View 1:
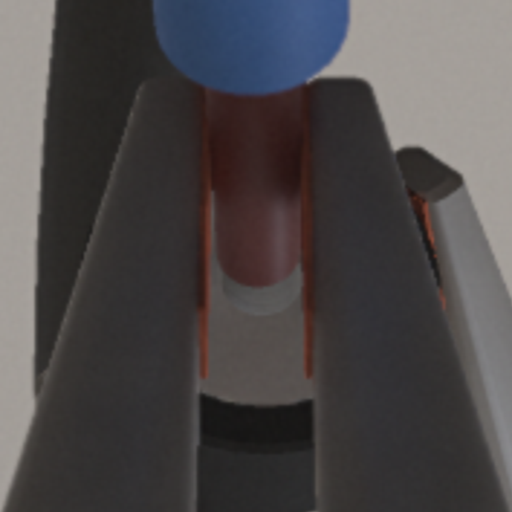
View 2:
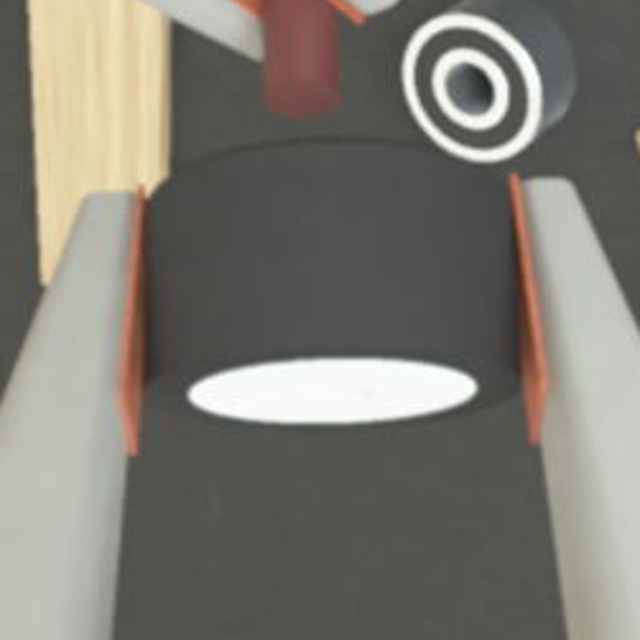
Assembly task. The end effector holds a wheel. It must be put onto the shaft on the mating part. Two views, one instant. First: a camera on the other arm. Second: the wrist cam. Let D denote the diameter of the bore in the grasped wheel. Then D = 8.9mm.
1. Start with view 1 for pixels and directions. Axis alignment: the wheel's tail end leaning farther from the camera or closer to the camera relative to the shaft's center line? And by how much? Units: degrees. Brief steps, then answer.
Leading end at (261, 277)
20 mm back along its center line: (251, 356)
If it were straight, that would be at (263, 365)
The difference has a component of 9.2 px farther from the camera
At about 7.7 px/mm, that's 9.2 / 7.7 = 1.2 mm
Its tail end leans asin(1.2 / 20) = 3° that way, so its leading end points closer to the camera
So: 3° farther
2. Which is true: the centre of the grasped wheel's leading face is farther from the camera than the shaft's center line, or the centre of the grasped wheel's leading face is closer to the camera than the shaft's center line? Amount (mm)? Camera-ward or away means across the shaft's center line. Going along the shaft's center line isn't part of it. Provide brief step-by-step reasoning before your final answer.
View 1: leading end at (261, 277), shaft at (258, 250)
View 2: leading end at (327, 201), shaft at (302, 99)
Let g be the gap along the axis, d the offset away from view 1's camera, and s the offset to the right in view 1
s ≈ 0.3 mm
In view 1 it looks 2.9 mm out along the axis: 0.52 g - 0.85 d = 2.9
In view 2 it looks 11.2 mm out along the axis: 0.88 g + 0.39 d - 0.28 s = 11.2
Solving: g = 11.3 mm, d = 3.5 mm
So: 3.5 mm farther
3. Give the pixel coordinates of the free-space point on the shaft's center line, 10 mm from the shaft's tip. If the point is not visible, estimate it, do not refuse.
(259, 300)
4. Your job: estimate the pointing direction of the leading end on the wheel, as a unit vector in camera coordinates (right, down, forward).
[0.06, -0.56, -0.82]
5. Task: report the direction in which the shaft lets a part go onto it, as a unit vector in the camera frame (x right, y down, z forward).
[-0.01, -0.61, -0.79]
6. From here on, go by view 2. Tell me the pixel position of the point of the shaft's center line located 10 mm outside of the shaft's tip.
(306, 181)
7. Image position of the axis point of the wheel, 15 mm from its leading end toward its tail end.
(331, 336)
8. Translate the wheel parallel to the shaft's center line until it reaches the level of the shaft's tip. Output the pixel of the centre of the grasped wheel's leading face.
(323, 110)
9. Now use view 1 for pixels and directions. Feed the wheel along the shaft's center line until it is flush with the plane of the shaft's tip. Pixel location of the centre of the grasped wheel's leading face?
(259, 221)
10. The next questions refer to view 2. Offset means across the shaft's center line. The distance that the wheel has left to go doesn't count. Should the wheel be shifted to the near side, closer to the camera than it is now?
Yes
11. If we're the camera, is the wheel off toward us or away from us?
away from us
